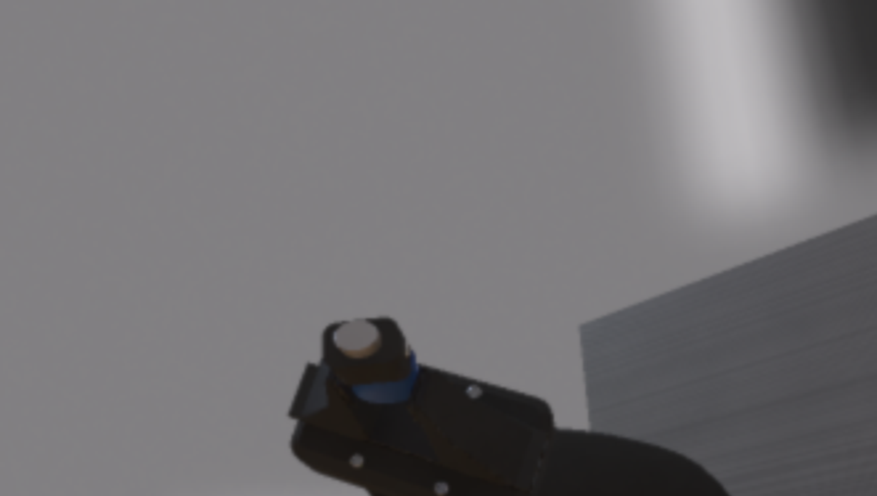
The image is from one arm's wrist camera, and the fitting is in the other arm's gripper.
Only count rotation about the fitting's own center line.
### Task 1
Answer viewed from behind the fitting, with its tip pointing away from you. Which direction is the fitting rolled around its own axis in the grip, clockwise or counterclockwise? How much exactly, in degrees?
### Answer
Clockwise, 22.0°

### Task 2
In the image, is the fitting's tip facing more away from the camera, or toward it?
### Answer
Toward

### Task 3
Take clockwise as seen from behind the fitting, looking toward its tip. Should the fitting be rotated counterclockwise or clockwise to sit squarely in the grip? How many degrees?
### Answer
Counterclockwise, 22.0°
